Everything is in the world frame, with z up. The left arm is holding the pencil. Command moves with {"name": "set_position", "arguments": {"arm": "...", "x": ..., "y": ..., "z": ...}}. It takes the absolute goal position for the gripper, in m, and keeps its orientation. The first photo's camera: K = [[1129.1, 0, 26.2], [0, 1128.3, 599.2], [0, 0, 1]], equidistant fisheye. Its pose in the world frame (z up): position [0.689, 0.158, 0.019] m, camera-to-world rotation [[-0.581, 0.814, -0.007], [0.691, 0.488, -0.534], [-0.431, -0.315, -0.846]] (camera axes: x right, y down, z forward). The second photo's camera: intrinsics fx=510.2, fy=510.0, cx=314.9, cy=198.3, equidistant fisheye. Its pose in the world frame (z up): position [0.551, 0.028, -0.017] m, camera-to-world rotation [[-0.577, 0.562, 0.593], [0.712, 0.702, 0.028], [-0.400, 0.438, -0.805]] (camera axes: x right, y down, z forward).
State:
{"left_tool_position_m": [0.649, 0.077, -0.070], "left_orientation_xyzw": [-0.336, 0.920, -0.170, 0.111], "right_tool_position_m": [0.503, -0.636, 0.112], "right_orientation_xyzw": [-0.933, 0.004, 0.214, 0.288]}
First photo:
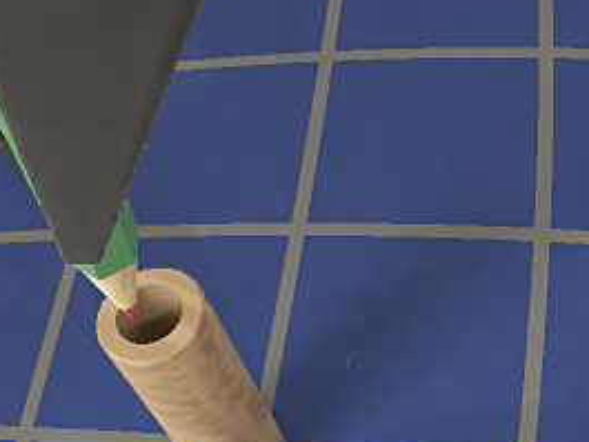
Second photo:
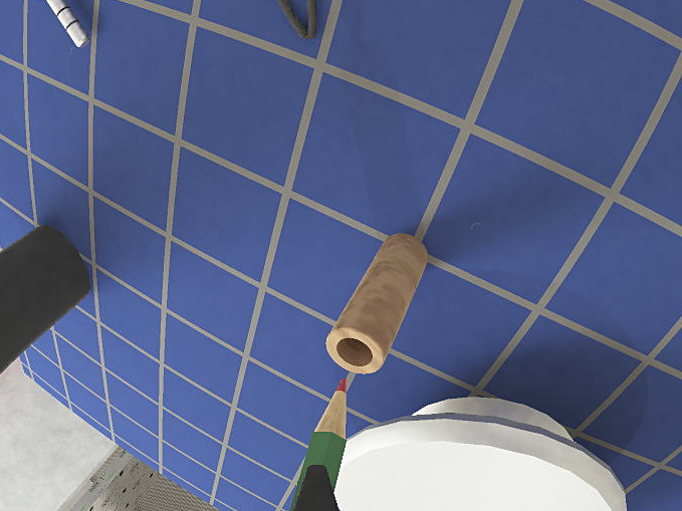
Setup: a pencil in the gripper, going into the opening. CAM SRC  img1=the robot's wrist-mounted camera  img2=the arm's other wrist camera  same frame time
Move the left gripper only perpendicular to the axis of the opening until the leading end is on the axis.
{"name": "set_position", "arguments": {"arm": "left", "x": 0.646, "y": 0.074, "z": -0.070}}

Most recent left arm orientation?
[-0.336, 0.920, -0.170, 0.111]
